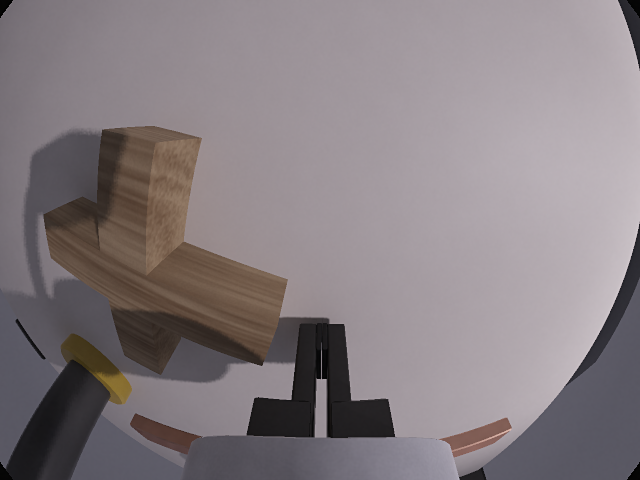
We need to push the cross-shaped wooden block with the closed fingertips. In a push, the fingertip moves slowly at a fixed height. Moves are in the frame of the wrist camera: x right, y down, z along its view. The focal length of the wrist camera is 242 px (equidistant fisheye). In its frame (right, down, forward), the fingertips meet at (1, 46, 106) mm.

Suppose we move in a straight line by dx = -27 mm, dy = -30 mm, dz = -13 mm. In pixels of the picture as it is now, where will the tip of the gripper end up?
(255, 280)

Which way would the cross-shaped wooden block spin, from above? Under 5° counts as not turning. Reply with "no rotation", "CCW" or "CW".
CCW
